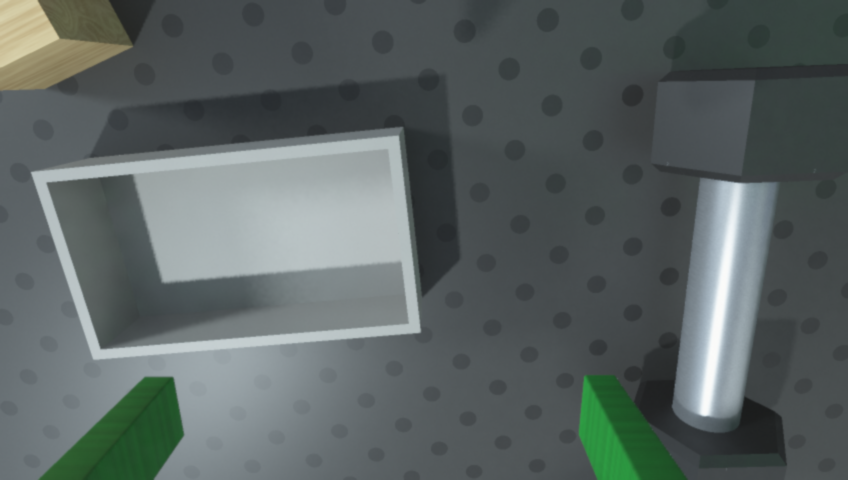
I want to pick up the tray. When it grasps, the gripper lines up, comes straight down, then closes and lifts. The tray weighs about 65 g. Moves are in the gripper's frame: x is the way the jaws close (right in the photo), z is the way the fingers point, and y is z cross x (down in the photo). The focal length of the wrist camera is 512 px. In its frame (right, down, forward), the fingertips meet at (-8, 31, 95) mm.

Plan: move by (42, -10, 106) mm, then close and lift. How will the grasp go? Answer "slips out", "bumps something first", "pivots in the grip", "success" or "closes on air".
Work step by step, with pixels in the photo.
Open fingertips: (417, 210) and (617, 208)
Their height above the table: 18 mm
Way in: a finger hits the tray at (410, 237).
Answer: bumps something first

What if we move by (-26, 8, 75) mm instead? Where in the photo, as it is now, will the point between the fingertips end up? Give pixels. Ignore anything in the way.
(324, 288)

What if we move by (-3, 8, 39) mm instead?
(383, 342)
